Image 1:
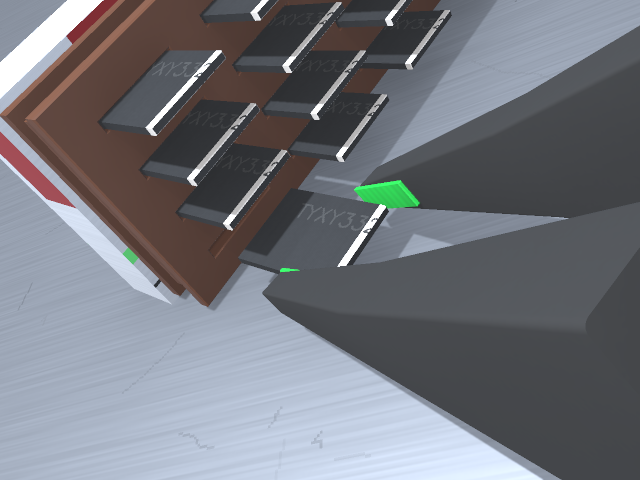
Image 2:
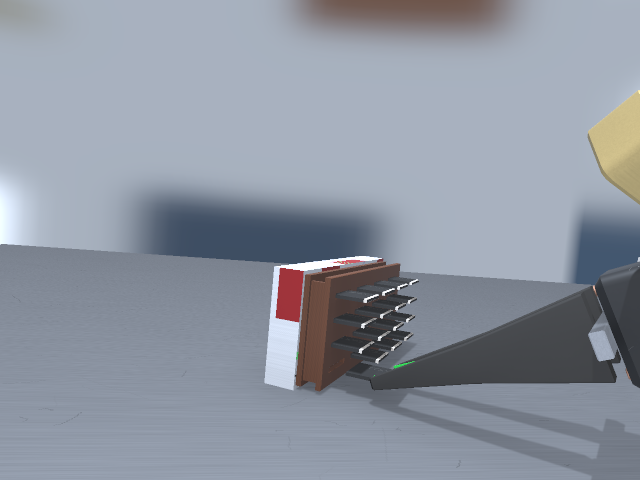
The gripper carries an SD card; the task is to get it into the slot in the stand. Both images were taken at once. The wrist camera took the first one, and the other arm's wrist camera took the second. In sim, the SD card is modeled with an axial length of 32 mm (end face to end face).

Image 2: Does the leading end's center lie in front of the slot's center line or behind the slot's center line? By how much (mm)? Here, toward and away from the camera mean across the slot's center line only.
0.1 mm behind
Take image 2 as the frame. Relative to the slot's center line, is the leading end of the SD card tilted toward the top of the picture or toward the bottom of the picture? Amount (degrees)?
0.1° down
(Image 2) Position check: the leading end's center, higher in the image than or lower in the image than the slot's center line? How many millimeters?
0.0 mm
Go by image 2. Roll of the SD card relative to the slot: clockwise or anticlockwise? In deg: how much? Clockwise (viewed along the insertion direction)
0.0°
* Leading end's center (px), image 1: [266, 224]
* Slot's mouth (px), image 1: [240, 218]
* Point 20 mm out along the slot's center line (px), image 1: [292, 230]
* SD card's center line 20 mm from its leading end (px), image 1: [323, 238]
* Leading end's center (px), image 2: [352, 368]
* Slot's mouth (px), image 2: [336, 365]
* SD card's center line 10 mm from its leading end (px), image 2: [368, 372]
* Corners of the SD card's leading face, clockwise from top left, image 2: [345, 372], [359, 362], [359, 365], [345, 375]
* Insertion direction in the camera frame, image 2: [-0.91, -0.10, 0.41]
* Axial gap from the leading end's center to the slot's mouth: 10.5 mm
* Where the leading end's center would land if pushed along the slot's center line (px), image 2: [336, 365]
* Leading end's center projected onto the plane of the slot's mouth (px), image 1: [240, 218]
